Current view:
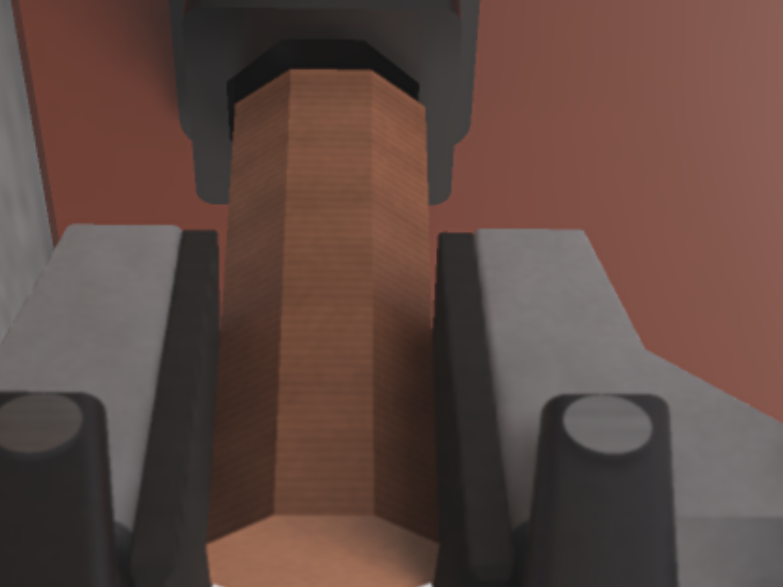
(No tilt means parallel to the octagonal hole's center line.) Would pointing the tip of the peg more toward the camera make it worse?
Yes
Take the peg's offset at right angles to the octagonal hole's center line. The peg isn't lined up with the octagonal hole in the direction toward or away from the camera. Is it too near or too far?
Too far
